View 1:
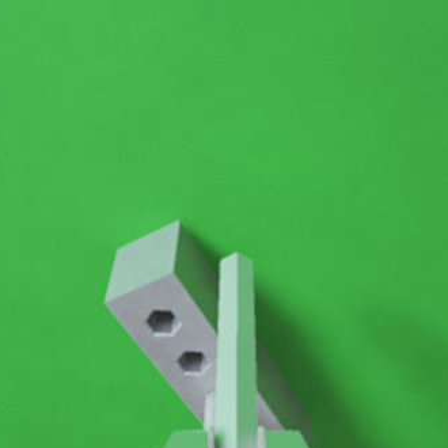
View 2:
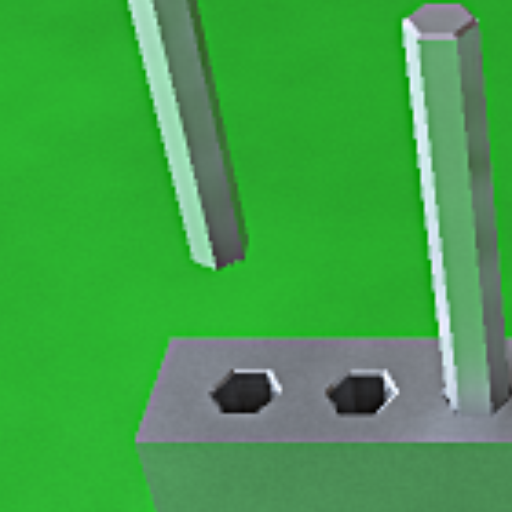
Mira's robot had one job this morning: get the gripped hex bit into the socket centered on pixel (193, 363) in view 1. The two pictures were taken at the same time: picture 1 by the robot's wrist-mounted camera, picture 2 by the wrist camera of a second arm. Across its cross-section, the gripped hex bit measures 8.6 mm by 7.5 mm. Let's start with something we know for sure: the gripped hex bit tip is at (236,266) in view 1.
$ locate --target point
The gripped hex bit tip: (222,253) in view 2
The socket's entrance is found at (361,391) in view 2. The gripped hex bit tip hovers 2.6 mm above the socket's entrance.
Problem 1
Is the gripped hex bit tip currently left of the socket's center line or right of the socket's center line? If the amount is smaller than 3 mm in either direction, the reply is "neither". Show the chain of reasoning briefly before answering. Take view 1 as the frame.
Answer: Tip at (236,266), socket at (193,363)
Gap along the axis ≈ 2.6 mm
Pushed straight in, it lands at (236,260)
Its miss has a component of 38.8 px right
Scale that way ≈ 3.88 px/mm
Offset = 38.8 / 3.88 = 10.0 mm
Answer: right

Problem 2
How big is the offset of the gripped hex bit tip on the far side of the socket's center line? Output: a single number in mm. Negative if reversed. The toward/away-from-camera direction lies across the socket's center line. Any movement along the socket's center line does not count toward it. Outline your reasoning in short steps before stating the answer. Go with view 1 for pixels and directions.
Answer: View 1: tip at (236,266), socket at (193,363)
View 2: tip at (222,253), socket at (361,391)
Let g be the gap along the axis, d the offset away from view 1's camera, and s the offset to the right in view 1
s ≈ 10.0 mm
In view 1 it looks -23.7 mm out along the axis: 0.67 g + 0.74 d - 0.03 s = -23.7
In view 2 it looks 23.6 mm out along the axis: 0.73 g - 0.49 d + 0.48 s = 23.6
Solving: g = 2.8 mm, d = -34.2 mm
Answer: -34.2
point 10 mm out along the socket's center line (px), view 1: (191,388)
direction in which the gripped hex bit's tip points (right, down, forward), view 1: [0.00, -0.63, 0.78]
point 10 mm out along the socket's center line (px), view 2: (352,336)
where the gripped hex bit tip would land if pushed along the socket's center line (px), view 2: (225,267)

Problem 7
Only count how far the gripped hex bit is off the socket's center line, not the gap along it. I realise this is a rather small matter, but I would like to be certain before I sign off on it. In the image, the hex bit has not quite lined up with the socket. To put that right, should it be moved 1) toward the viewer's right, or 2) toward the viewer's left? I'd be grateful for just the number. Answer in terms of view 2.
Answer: 1

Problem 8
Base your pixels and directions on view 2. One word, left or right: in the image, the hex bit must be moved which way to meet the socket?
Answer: right
